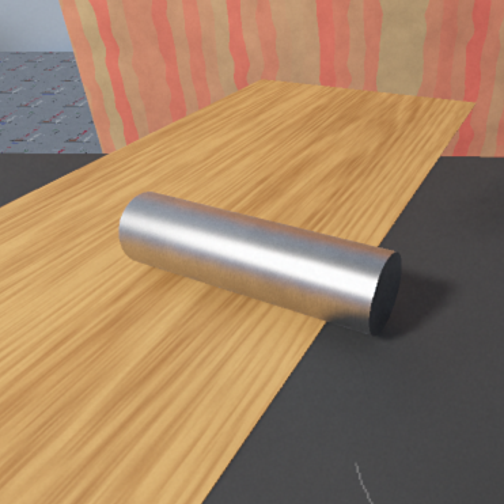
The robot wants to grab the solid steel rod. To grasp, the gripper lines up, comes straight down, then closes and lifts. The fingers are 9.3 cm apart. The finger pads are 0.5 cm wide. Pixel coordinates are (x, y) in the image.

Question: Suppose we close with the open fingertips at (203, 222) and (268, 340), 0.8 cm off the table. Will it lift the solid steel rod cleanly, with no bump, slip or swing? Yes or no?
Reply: No
